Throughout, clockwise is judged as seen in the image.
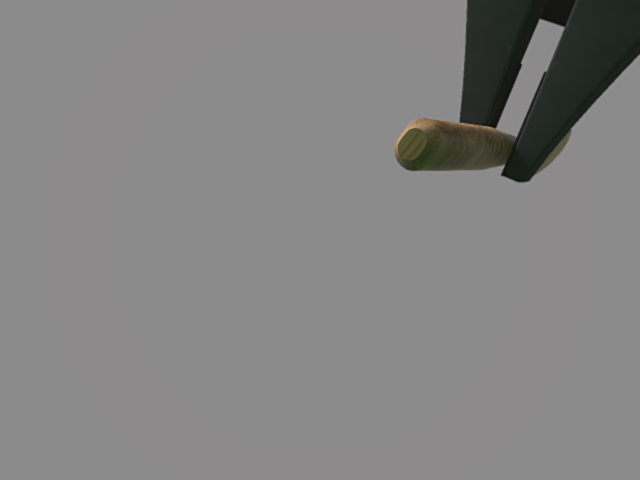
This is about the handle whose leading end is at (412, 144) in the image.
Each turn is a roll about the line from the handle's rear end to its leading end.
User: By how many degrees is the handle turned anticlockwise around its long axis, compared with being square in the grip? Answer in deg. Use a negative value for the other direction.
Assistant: -18
